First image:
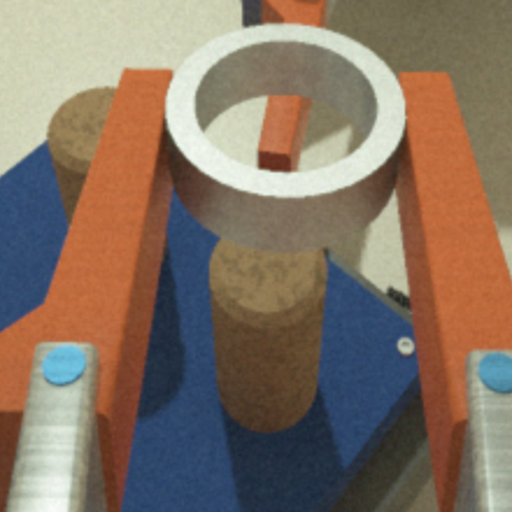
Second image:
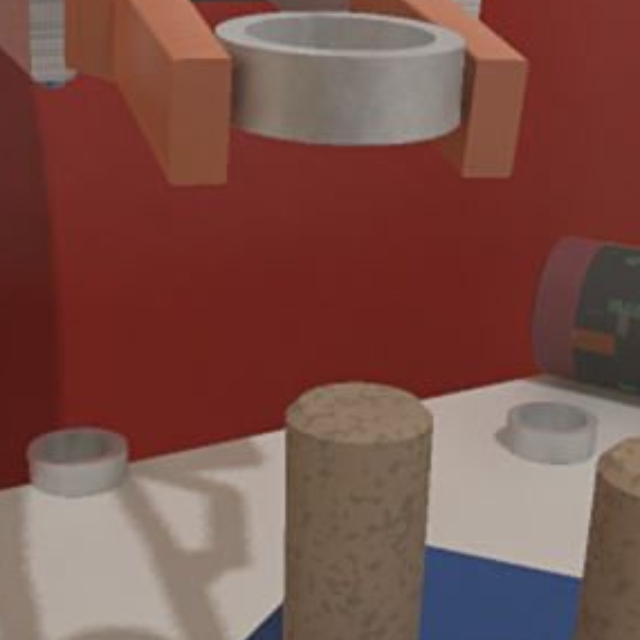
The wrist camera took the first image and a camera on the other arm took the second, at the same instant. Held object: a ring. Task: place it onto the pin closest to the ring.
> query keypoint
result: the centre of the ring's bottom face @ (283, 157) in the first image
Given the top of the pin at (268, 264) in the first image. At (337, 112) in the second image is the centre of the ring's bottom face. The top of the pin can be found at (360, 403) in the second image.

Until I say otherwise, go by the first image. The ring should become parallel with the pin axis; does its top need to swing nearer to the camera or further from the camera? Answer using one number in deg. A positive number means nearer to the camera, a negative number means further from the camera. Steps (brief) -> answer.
If it were straight, the ring would be seen about 34° from end-on
It's seen about 42° from end-on
Its top leans 42 - 34 = 8° further from the camera, so its bottom points nearer to the camera
Answer: 8

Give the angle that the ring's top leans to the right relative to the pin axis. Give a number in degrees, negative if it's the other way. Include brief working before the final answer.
Bottom at (283, 157)
10 mm back along its center line: (285, 111)
If it were straight, that would be at (284, 119)
The difference has a component of 0.6 px to the right
At about 6.62 px/mm, that's 0.6 / 6.62 = 0.1 mm
Its top leans asin(0.1 / 10) = 1° that way, so its bottom points to the left
Answer: 1

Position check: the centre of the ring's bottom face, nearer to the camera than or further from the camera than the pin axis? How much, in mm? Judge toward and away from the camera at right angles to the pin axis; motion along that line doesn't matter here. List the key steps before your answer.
The first image: bottom at (283, 157), pin at (268, 264)
The second image: bottom at (337, 112), pin at (360, 403)
Let g be the gap along the axis, d the offset away from the first image's camera, and s the offset to the right in the first image
s ≈ 2.4 mm
In the first image it looks 15.8 mm out along the axis: 0.47 g + 0.88 d - 0.01 s = 15.8
In the second image it looks 42.7 mm out along the axis: 0.94 g - 0.32 d - 0.11 s = 42.7
Solving: g = 43.9 mm, d = -5.4 mm
Answer: Nearer, 5.4 mm

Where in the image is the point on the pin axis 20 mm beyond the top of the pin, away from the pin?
(268, 208)

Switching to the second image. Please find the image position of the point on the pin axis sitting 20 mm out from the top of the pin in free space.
(363, 276)

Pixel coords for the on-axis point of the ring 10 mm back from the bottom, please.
(339, 46)

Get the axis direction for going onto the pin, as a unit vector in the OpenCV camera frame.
[0.03, 0.92, 0.39]

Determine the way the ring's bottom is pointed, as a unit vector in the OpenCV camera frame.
[0.02, 0.86, 0.52]

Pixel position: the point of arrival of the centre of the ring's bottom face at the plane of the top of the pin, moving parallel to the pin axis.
(334, 392)

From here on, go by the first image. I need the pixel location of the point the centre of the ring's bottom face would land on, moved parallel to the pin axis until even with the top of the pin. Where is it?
(280, 292)

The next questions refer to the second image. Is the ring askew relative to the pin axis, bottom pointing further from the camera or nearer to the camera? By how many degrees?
Further, 8°

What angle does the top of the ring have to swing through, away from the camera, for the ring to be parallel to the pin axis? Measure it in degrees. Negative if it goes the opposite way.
8
